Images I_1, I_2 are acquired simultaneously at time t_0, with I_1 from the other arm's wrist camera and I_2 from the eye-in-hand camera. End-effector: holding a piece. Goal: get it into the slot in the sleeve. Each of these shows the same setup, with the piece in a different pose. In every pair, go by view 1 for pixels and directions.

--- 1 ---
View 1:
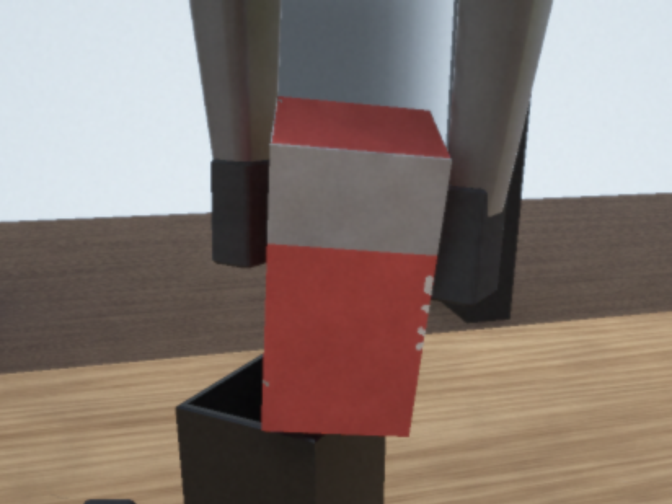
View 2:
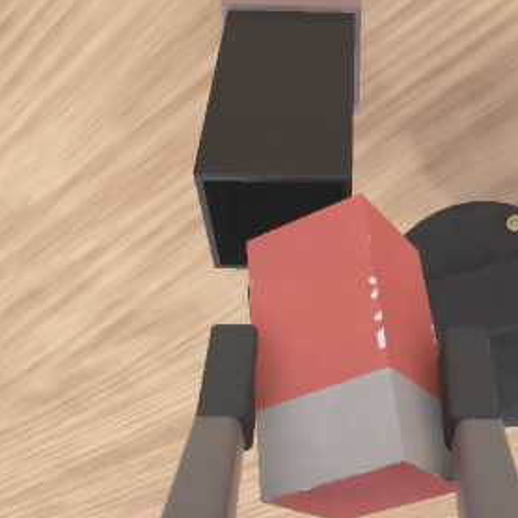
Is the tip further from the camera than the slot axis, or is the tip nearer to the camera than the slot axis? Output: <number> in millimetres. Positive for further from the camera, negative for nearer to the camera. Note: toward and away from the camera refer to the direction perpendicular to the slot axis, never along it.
-6.9
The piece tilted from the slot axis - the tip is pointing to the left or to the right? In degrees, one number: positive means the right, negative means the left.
-4
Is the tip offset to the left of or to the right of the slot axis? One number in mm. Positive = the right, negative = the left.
8.4
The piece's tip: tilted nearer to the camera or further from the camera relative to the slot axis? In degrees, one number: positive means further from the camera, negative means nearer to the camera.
9

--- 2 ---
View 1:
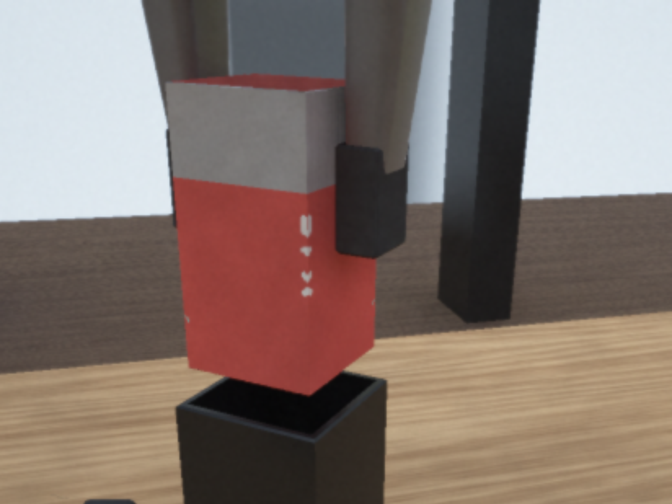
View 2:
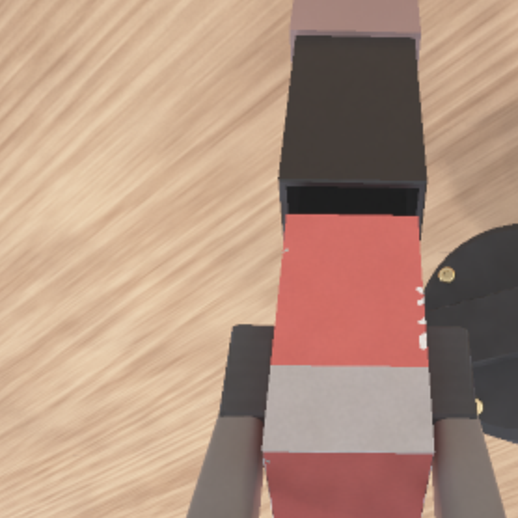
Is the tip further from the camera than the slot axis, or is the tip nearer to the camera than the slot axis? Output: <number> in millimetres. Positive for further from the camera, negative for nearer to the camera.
0.0
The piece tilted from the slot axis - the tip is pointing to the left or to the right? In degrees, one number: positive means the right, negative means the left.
0
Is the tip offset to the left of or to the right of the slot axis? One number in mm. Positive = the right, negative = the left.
0.0
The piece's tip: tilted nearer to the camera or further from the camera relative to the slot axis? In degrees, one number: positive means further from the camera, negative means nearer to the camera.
0

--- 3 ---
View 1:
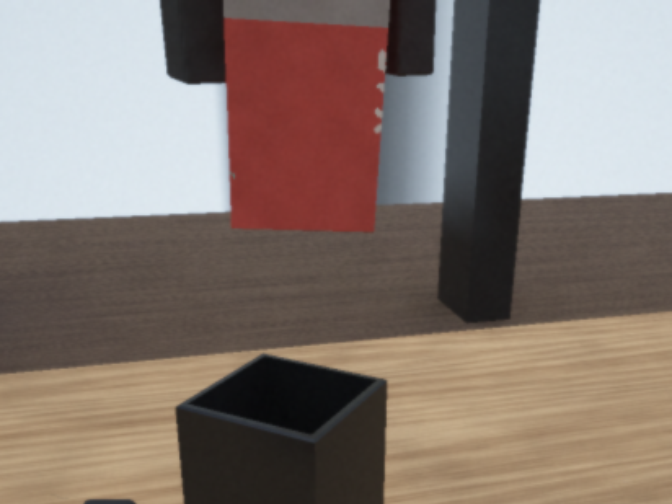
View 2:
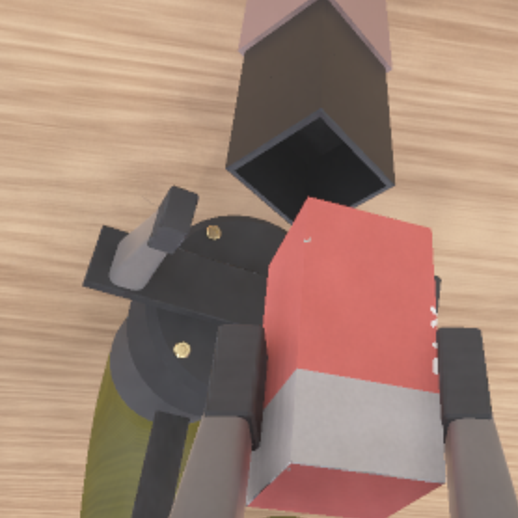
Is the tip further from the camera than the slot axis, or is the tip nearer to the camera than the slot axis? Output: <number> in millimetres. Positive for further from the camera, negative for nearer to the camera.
12.0
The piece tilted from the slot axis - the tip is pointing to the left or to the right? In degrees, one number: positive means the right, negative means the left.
-2
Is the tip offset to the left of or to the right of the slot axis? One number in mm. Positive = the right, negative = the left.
3.6
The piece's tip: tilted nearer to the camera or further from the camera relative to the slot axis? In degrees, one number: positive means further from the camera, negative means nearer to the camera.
9
